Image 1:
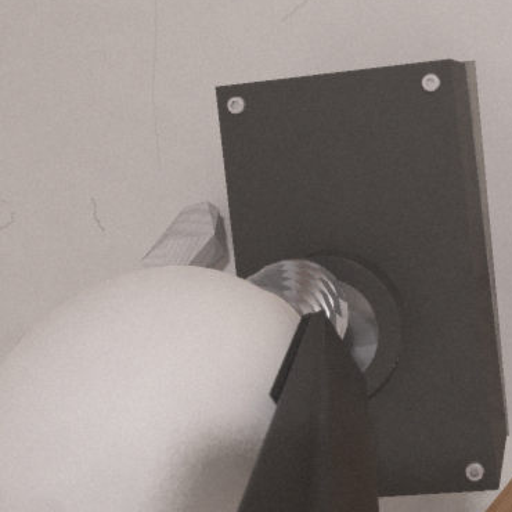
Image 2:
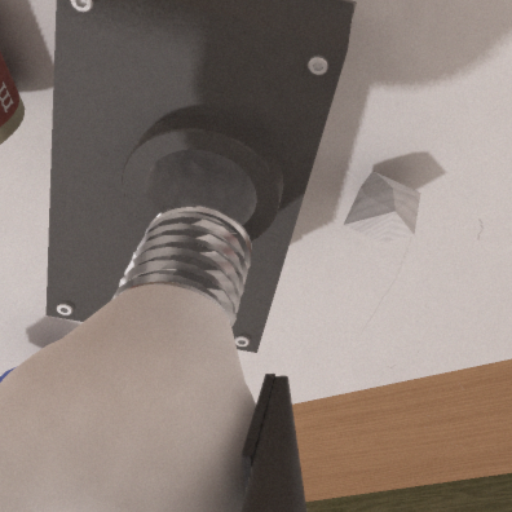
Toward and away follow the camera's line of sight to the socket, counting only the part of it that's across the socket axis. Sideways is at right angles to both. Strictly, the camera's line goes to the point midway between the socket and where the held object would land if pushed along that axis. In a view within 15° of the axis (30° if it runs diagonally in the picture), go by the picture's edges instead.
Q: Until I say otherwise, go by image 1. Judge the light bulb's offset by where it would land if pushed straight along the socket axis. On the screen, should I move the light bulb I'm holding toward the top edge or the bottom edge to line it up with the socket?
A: bottom
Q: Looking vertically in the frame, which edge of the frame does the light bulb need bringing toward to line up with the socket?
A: The bottom edge
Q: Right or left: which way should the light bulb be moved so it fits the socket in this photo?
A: right
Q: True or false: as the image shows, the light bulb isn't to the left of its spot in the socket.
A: False
